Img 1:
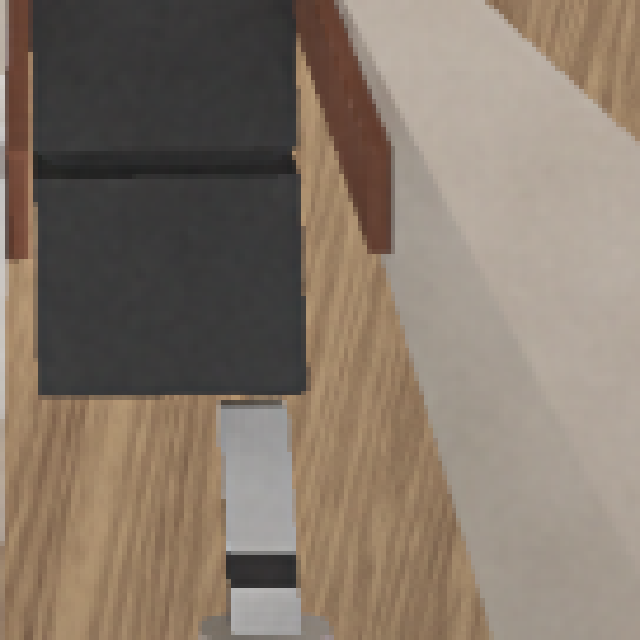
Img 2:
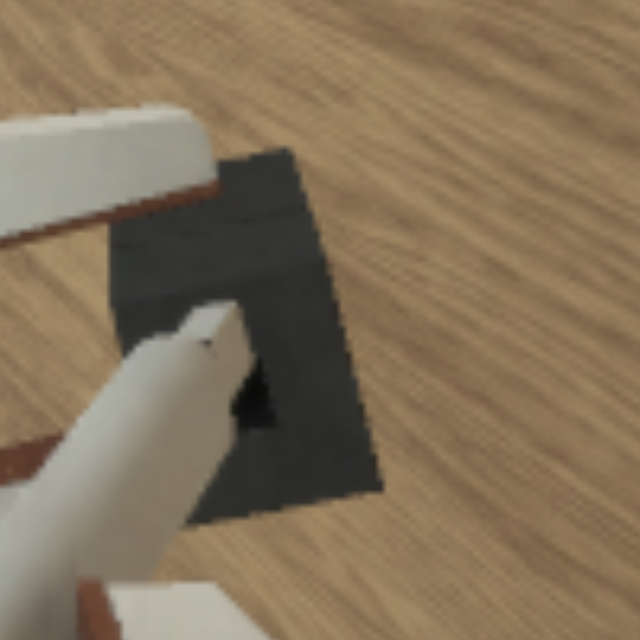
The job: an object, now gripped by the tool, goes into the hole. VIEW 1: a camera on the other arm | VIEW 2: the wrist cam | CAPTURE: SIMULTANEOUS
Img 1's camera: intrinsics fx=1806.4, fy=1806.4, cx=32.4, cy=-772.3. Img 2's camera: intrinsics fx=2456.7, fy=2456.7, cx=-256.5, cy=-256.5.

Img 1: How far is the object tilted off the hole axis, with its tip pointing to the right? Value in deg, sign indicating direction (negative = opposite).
-1.6

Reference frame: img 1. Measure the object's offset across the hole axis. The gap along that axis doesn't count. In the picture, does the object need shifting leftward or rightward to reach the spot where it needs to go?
It needs shifting leftward.

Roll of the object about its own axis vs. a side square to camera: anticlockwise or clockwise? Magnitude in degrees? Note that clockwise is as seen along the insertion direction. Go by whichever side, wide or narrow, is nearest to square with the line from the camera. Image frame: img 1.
Unclear from this view: somewhere between 30.0° clockwise and 3.0° anticlockwise. A closer look or another angle would help.

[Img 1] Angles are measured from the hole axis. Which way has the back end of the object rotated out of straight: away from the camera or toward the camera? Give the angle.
Toward the camera, 16.0°

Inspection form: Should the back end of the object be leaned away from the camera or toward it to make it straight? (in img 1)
The back end should be leaned 16.0° away from the camera.
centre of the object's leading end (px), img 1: (252,402)
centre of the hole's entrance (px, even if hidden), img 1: (164,340)
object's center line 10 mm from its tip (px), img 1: (262,571)
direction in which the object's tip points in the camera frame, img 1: [-0.02, -0.92, 0.40]
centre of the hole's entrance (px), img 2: (245,396)
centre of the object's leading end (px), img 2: (225,334)
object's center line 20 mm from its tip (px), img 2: (156,435)
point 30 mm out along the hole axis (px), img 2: (271,549)
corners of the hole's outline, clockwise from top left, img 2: (214,368), (260,358), (277,425), (230,434)
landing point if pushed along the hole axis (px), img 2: (223,318)
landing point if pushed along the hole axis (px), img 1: (250,340)
